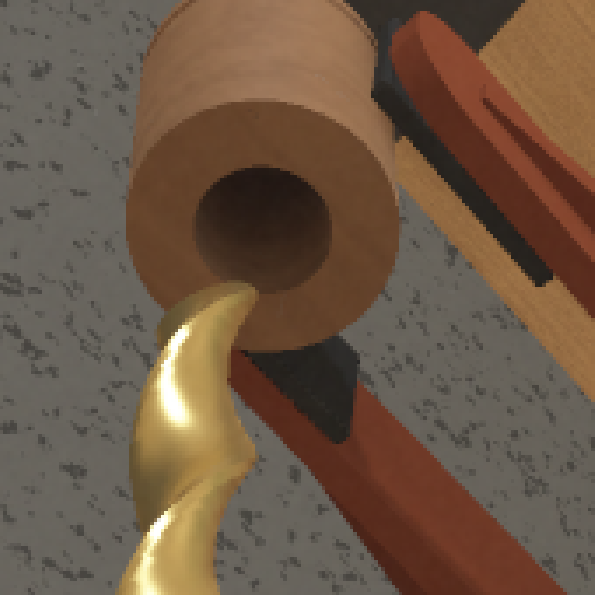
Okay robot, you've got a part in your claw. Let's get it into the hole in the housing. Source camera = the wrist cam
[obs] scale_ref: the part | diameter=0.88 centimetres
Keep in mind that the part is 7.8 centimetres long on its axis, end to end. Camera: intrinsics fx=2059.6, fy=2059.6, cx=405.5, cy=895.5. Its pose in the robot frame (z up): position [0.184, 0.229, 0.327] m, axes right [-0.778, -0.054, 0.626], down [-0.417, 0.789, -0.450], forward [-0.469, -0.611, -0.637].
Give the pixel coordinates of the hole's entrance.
[263, 231]
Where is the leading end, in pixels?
[206, 315]
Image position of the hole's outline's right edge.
[332, 236]
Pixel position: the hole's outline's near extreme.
[266, 166]
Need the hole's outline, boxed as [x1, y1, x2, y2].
[194, 166, 332, 293]
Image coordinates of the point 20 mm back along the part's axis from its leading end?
[192, 472]
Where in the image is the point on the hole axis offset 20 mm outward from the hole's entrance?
[260, 370]
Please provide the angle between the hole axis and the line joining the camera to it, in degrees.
29
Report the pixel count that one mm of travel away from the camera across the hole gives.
11.4
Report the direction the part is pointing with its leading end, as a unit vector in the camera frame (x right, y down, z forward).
[-0.02, -0.72, 0.69]
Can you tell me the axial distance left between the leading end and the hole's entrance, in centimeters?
1.53
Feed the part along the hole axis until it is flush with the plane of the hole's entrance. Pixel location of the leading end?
[211, 212]
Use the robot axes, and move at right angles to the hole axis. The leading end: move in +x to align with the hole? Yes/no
No
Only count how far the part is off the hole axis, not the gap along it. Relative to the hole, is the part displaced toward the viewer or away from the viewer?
Toward the viewer
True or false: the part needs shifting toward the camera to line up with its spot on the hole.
False
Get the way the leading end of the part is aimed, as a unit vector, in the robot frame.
[-0.01, -0.99, -0.12]
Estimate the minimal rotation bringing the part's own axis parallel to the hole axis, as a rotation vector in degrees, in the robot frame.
[0, 0, 1]
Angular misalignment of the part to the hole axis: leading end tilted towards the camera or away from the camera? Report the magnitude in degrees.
0 degrees
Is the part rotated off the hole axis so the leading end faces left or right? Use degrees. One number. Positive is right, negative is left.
+1
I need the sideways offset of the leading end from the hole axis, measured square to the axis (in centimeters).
0.44
